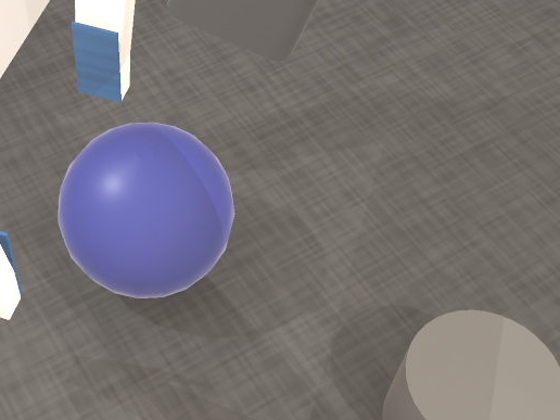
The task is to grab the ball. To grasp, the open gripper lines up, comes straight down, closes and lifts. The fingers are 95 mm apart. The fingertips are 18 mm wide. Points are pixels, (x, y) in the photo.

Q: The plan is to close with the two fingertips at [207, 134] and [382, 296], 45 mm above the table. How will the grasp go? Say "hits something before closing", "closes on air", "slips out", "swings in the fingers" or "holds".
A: hits something before closing
